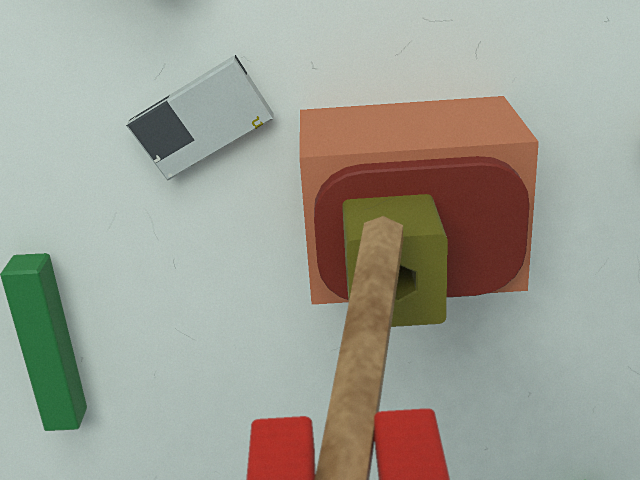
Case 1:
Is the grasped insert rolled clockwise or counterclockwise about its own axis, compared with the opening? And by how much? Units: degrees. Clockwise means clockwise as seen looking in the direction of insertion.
0 degrees
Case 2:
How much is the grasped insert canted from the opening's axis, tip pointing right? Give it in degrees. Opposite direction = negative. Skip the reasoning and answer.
15
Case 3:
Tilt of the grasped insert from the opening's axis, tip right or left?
right
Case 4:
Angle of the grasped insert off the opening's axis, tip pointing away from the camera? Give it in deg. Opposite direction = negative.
-17
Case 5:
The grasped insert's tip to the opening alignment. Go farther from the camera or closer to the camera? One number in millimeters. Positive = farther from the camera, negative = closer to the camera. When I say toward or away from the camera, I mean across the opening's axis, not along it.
16.0
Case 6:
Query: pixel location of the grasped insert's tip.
(383, 231)
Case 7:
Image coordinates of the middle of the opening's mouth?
(397, 283)
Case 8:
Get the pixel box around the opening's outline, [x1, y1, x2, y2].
[379, 265, 416, 300]
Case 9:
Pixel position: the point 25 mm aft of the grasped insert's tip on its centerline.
(367, 328)
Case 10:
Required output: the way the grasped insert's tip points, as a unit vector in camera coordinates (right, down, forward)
[0.18, -0.72, 0.67]
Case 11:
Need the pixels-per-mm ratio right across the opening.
4.5
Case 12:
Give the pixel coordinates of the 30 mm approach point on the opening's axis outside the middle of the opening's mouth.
(415, 365)
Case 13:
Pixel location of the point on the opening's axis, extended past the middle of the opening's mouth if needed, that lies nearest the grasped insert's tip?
(400, 295)
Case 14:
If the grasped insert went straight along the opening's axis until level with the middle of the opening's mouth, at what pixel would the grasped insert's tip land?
(381, 221)
